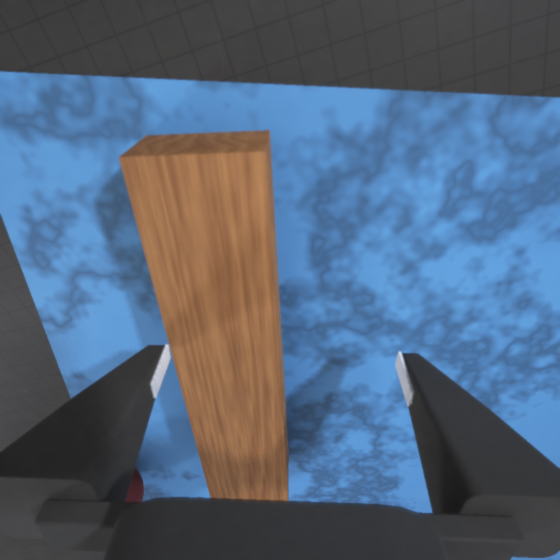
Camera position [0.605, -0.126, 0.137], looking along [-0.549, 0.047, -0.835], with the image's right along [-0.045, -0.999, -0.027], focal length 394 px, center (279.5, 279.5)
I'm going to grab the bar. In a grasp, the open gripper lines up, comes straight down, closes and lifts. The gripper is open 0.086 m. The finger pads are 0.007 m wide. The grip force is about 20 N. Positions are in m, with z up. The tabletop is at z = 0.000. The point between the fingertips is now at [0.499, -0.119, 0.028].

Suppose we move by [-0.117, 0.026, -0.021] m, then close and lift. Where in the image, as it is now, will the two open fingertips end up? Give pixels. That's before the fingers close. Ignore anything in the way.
[174, 472] and [320, 478]

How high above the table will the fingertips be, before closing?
0.007 m

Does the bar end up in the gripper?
No
